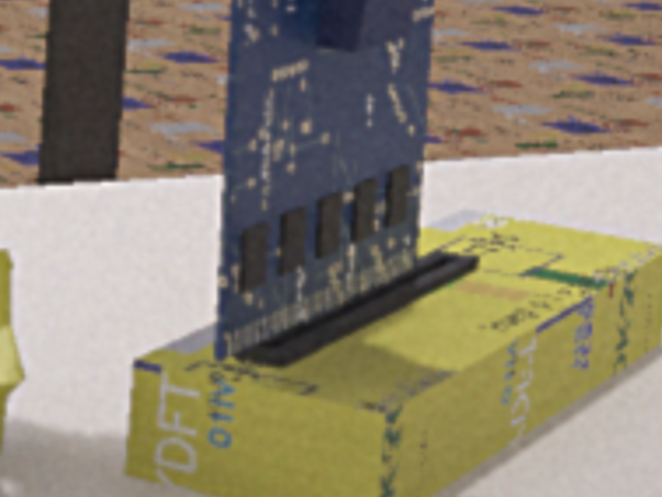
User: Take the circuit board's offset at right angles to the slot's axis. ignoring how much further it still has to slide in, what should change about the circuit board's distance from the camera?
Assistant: make it farther
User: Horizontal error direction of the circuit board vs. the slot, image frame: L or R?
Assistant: L
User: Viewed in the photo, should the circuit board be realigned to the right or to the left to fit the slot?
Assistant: Right
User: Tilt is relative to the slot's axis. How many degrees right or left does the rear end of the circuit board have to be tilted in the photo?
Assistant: 2° right.
